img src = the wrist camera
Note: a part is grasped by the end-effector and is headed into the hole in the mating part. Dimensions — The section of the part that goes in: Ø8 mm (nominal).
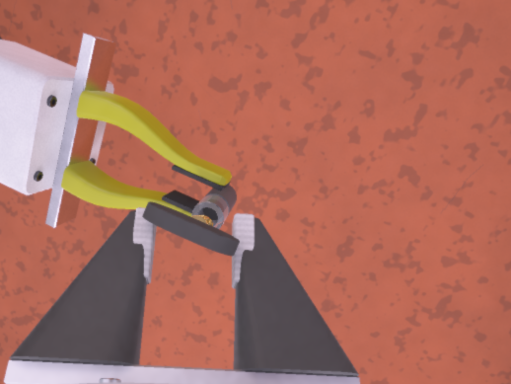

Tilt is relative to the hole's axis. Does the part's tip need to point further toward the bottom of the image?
No
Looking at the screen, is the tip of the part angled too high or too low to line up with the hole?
Too low
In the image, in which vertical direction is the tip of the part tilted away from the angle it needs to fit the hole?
Down
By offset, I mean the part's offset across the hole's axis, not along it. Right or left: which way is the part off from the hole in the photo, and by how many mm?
Right, 1 mm
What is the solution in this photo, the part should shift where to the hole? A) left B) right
A
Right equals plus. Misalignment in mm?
1 mm
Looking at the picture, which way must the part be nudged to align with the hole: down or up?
Down
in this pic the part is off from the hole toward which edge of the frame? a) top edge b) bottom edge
a
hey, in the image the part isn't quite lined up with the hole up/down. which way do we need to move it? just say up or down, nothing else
down
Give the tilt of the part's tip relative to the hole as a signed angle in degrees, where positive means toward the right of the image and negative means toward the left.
-5°
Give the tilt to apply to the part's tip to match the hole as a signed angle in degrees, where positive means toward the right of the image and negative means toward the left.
+5°
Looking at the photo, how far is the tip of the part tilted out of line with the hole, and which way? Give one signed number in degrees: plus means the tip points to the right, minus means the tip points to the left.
-5°
